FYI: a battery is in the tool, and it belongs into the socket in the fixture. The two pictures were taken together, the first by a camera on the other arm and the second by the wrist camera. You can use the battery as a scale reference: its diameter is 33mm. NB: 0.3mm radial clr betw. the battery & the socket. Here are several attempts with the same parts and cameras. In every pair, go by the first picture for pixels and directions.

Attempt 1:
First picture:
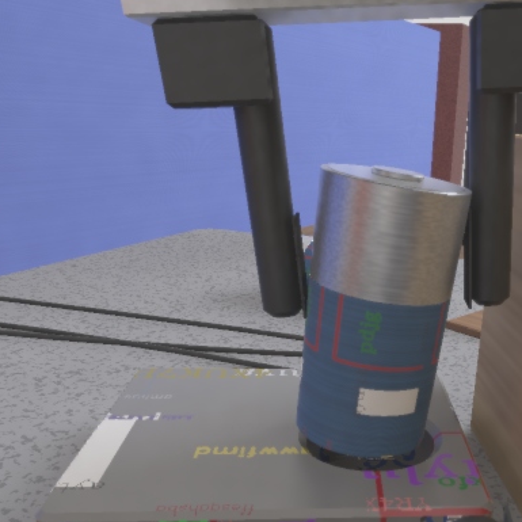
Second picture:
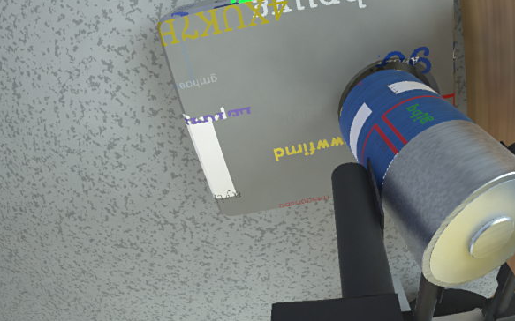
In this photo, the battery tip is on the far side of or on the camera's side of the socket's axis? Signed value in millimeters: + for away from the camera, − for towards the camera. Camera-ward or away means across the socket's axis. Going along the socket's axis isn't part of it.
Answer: -0.5

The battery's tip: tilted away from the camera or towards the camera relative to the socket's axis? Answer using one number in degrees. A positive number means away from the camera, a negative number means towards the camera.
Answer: 0

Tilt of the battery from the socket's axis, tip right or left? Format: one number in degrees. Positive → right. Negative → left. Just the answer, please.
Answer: -6

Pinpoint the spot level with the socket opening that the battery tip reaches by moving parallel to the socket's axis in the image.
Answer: (360, 434)

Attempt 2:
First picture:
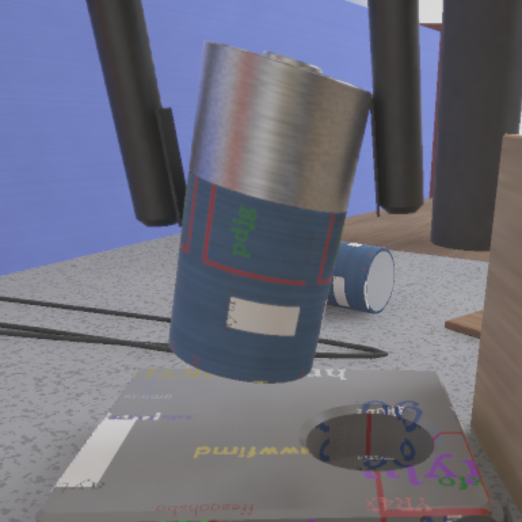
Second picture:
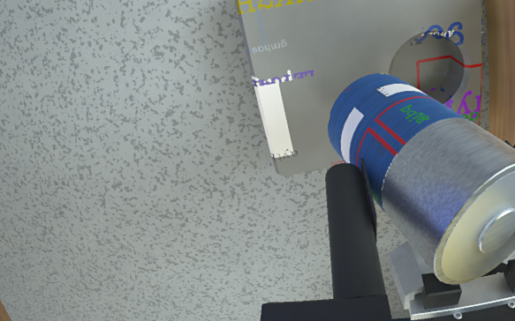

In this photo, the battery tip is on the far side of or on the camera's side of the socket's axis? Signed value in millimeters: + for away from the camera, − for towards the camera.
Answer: -1.3

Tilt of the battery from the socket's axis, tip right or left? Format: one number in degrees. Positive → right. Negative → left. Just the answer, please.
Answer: -12

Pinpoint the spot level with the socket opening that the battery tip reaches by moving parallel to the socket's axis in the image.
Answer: (248, 438)

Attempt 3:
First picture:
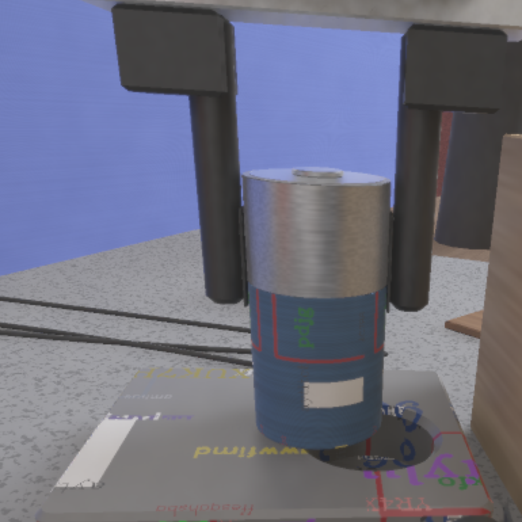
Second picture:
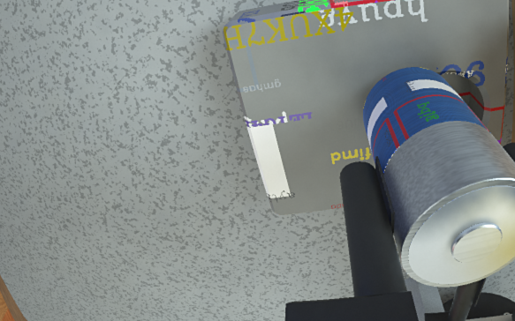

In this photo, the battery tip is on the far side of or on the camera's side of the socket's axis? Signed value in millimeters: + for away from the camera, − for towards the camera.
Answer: 5.6

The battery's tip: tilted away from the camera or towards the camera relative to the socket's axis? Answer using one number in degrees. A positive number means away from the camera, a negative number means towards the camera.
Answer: 0

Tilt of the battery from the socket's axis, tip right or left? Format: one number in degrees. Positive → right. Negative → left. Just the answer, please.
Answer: 0

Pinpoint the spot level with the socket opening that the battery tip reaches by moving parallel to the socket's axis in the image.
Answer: (319, 423)

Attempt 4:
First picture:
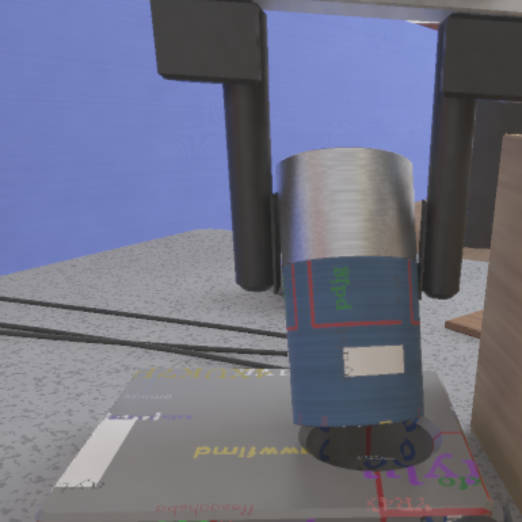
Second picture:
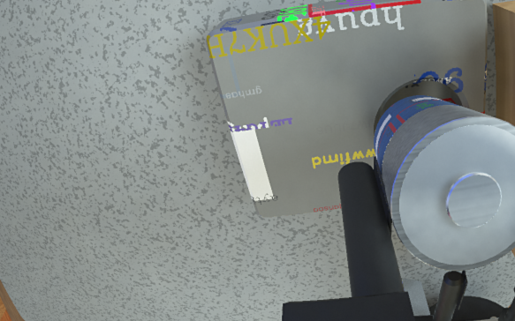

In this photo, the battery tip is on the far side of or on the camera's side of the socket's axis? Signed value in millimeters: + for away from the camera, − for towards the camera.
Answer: -3.1

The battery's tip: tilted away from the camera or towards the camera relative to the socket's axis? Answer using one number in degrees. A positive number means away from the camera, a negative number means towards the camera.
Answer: -20

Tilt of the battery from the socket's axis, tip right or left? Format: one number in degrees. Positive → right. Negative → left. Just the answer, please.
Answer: 5

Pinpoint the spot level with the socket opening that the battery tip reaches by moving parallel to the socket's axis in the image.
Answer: (358, 439)
